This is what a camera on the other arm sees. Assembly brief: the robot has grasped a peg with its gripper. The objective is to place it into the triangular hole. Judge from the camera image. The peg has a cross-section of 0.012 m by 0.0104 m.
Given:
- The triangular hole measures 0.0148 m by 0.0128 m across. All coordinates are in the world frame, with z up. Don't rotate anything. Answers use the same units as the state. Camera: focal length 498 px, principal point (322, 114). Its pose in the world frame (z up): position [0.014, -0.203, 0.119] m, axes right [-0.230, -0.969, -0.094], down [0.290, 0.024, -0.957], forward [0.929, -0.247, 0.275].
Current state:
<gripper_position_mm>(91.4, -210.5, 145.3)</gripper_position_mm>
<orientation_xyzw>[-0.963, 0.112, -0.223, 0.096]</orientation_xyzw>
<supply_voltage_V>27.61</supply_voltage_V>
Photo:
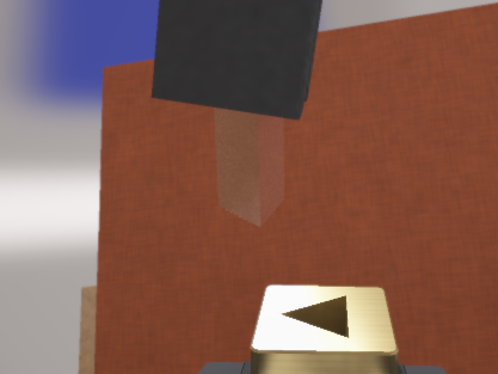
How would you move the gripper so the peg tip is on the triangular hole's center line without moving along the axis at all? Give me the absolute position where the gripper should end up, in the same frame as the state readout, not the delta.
(90.8, -223.3, 145.0)
